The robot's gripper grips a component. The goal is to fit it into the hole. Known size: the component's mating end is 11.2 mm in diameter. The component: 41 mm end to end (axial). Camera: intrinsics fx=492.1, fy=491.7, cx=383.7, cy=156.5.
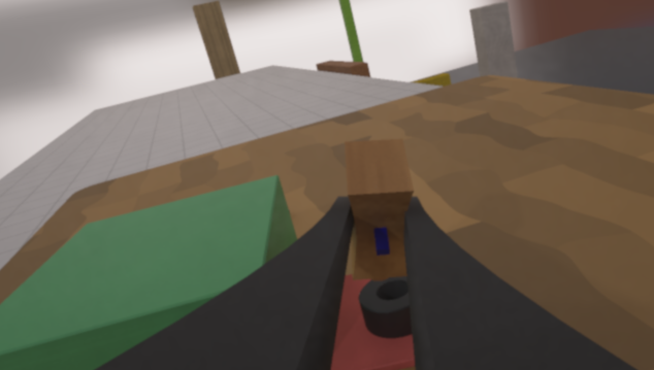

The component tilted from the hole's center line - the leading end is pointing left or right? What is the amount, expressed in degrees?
Left, 9 deg

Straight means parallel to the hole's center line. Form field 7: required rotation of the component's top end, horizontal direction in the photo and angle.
Left, 9°

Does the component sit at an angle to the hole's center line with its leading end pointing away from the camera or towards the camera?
Away

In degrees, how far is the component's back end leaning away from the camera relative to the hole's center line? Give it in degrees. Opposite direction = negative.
-21

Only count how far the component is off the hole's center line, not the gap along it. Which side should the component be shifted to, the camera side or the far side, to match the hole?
The far side, 6 mm.

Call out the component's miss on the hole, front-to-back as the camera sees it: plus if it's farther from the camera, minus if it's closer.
-6 mm
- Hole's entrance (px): (393, 289)
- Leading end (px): (378, 268)
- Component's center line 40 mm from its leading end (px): (377, 168)
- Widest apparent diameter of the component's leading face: 32 px
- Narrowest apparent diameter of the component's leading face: 25 px
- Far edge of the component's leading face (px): (376, 256)
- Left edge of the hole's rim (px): (376, 293)
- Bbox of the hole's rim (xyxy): [376, 279, 410, 299]
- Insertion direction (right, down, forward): [0.21, 0.93, 0.29]
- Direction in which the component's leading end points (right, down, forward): [0.00, 0.80, 0.60]
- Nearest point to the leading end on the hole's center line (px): (385, 257)
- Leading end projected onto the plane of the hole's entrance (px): (386, 301)
